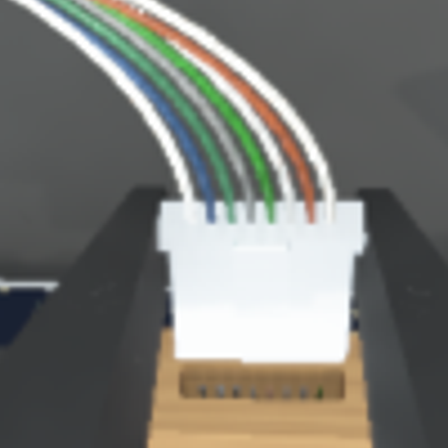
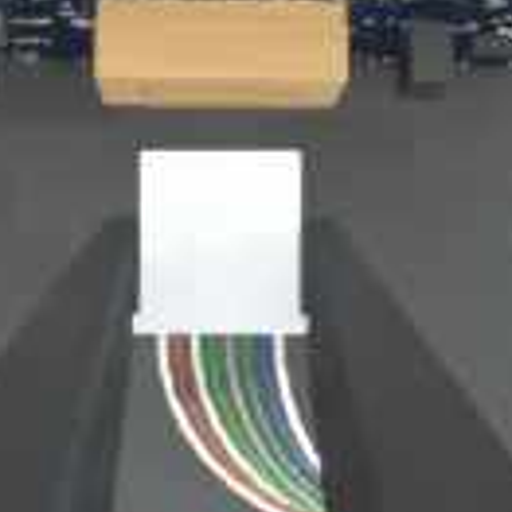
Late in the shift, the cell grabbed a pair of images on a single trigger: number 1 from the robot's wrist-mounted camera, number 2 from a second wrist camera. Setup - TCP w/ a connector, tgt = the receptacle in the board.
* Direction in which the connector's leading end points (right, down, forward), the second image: [0.00, -0.99, 0.10]
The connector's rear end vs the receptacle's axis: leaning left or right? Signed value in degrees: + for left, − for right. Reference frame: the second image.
0
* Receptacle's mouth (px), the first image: (261, 382)
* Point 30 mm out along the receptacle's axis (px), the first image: (261, 216)
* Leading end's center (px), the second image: (220, 154)
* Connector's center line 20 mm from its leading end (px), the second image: (219, 318)
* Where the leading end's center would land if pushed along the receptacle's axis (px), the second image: (220, 92)
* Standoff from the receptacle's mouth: 8 mm
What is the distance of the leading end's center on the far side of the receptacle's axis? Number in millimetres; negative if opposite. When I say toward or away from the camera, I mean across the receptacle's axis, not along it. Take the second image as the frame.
0
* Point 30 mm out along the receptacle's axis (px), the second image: (219, 337)
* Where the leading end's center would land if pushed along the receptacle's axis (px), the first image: (261, 382)
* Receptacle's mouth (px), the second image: (220, 92)
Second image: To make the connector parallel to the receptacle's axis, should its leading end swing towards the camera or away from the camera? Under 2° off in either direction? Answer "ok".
ok
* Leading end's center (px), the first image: (261, 344)
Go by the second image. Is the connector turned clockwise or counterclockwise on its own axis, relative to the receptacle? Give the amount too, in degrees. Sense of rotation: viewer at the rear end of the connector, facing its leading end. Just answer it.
Counterclockwise, 2°
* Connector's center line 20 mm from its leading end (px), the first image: (261, 231)
